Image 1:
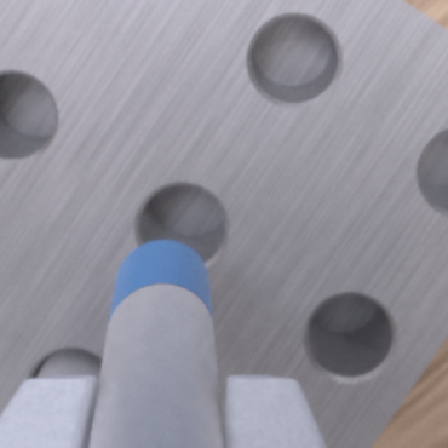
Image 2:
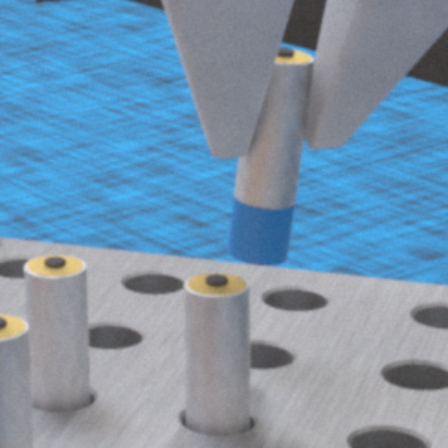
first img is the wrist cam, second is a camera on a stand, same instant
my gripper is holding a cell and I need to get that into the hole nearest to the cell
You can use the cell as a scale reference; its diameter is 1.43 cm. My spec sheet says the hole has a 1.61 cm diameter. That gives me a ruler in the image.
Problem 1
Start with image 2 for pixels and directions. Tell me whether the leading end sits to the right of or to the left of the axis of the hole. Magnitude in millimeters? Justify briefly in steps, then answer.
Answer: Leading end at x=257, y=255, hole at x=259, y=354
Gap along the axis ≈ 25.1 mm
Pushed straight in, it lands at x=257, y=353
Its miss has a component of 2.1 px to the left
Scale that way ≈ 4.23 px/mm
Offset = 2.1 / 4.23 = 0.5 mm
Answer: Left, 0.5 mm
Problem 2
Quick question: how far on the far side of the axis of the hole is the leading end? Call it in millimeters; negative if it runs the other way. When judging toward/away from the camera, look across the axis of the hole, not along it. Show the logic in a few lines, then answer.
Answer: Image 2: leading end at x=257, y=255, hole at x=259, y=354
Image 1: leading end at x=162, y=283, hole at x=181, y=228
Let g be the gap along the axis, d the offset away from image 2's camera, and s the offset to the right in image 2
s ≈ -0.5 mm
In image 2 it looks 23.3 mm out along the axis: 0.92 g + 0.4 d = 23.3
In image 1 it looks 8.5 mm out along the axis: 0.37 g - 0.93 d + 0.05 s = 8.5
Solving: g = 25.0 mm, d = 0.8 mm
Answer: +0.8
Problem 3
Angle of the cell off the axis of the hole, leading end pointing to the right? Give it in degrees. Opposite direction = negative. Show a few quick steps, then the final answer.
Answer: Leading end at x=257, y=255
50 mm back along its center line: x=283, y=54
If it were straight, that would be at x=256, y=53
The difference has a component of 27.0 px to the right
At about 4.4 px/mm, that's 27.0 / 4.4 = 6.1 mm
Its back end leans asin(6.1 / 50) = 7° that way, so its leading end points to the left
Answer: -7
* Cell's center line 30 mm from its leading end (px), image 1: x=158, y=405
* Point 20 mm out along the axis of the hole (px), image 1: x=168, y=274
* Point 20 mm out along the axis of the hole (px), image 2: x=259, y=276
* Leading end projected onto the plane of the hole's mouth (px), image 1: x=180, y=224
